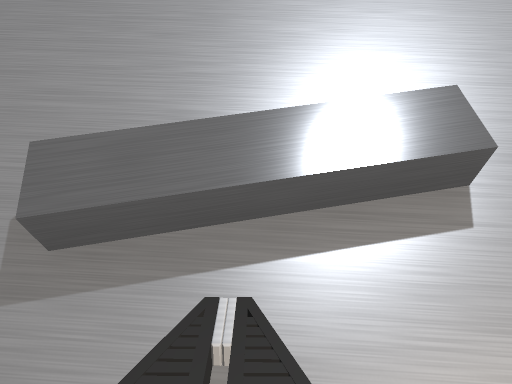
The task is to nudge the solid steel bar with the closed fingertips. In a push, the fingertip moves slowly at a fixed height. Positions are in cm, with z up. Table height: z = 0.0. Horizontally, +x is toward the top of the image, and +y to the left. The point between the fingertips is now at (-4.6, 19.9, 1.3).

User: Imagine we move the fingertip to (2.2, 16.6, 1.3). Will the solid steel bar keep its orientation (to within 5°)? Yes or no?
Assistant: No

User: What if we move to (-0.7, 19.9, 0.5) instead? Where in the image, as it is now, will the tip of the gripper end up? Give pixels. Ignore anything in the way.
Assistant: (233, 210)
